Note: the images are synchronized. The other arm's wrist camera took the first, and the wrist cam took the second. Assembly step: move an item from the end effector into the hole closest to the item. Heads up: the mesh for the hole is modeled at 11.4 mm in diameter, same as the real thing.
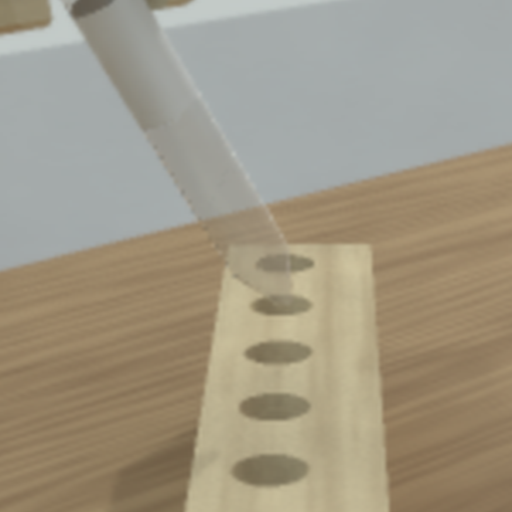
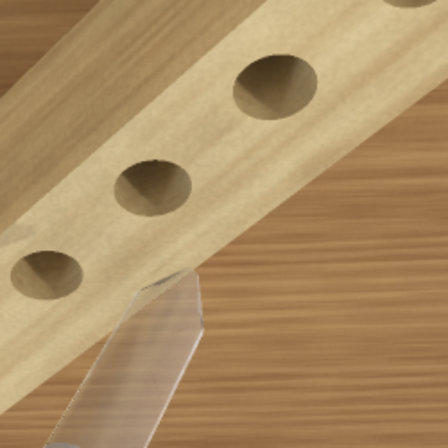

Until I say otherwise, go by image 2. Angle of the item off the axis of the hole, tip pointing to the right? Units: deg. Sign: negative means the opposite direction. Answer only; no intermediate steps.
26

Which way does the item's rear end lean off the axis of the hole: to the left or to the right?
left

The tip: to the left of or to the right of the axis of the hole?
right

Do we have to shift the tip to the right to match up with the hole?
no

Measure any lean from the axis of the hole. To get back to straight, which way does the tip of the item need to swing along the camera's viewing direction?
Toward the camera

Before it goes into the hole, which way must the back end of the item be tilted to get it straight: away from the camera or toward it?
The back end must be tilted 13° away from the camera.

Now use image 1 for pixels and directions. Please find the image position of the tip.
[286, 302]

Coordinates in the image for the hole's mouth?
[274, 406]

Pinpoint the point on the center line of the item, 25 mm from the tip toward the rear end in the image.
[204, 167]

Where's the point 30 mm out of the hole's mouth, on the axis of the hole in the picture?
[266, 217]

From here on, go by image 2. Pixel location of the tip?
[189, 275]

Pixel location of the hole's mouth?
[152, 188]

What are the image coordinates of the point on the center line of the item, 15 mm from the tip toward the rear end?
[148, 351]

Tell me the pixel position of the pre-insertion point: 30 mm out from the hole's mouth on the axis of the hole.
[179, 364]

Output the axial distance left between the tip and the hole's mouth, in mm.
16 mm

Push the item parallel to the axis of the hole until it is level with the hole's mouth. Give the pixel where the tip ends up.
[174, 188]

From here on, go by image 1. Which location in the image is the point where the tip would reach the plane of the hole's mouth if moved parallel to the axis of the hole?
[289, 401]
